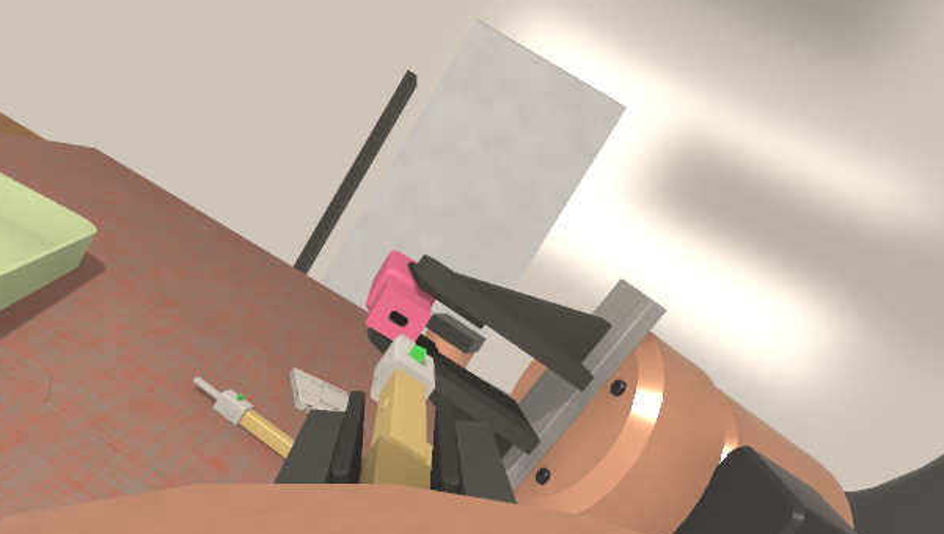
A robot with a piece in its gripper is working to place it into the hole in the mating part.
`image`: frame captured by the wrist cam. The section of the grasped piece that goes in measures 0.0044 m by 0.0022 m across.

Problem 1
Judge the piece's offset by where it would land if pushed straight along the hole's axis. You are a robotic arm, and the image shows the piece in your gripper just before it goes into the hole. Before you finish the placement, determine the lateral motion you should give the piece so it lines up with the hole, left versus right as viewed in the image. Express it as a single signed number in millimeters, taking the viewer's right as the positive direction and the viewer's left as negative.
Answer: -2.3 mm

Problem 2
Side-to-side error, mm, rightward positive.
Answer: 2.3 mm

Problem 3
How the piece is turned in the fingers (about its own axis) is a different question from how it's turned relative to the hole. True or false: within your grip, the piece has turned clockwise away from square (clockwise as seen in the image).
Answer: True

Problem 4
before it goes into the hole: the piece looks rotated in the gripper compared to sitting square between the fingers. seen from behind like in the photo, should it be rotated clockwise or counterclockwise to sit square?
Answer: counterclockwise

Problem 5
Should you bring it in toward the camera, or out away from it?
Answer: Out away from it
